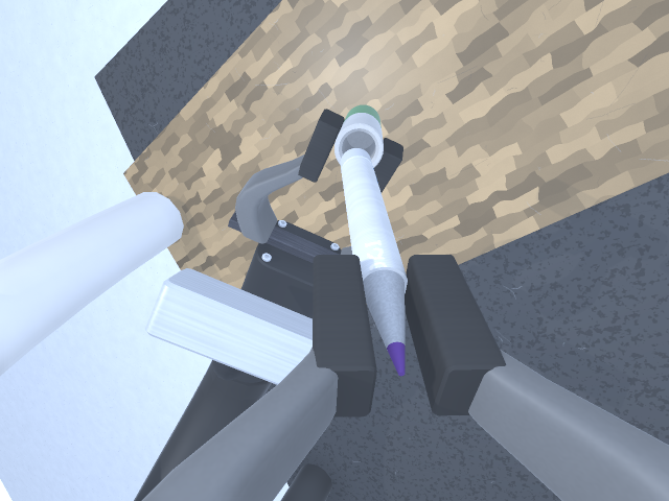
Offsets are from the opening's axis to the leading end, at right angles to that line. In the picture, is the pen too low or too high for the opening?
It's too low in the picture.

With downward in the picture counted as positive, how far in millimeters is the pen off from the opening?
+2.2 mm

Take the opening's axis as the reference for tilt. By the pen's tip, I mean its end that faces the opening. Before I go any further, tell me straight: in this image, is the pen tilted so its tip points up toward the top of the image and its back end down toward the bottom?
Yes

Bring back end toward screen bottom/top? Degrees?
Toward screen top, 9°

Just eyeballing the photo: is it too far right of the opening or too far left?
It's too far left.

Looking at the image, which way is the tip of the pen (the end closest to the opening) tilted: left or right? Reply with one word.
left

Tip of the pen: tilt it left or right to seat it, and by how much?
Right by 8°

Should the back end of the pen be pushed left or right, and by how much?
Left, 8°
